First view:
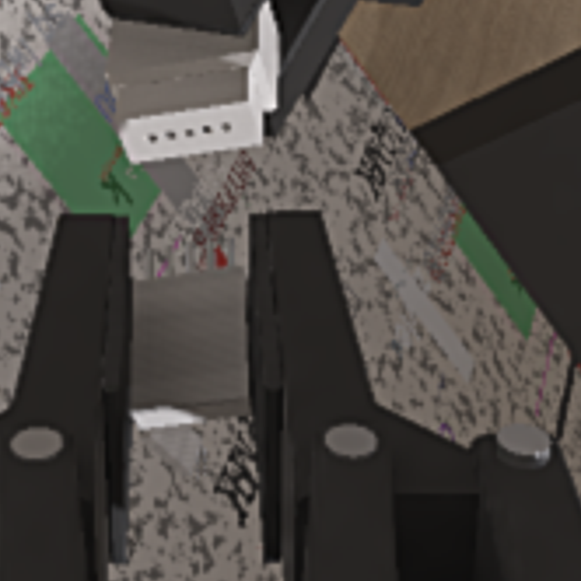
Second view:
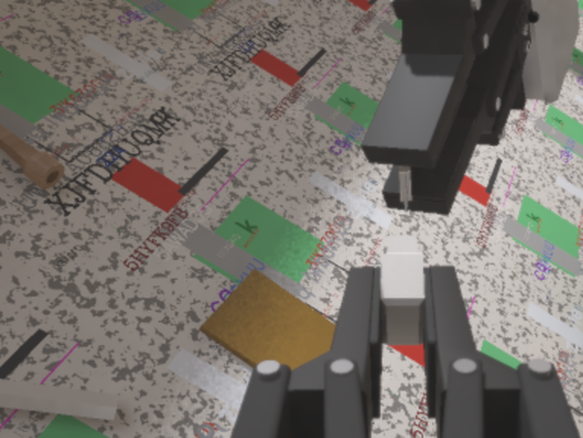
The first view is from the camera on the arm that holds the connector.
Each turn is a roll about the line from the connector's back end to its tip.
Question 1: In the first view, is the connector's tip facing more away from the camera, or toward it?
away

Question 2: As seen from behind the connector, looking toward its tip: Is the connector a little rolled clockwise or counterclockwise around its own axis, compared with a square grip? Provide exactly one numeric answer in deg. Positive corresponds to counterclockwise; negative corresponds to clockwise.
12

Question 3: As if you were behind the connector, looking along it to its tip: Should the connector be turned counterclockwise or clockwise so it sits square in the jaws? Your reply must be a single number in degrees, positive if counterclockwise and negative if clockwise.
-12
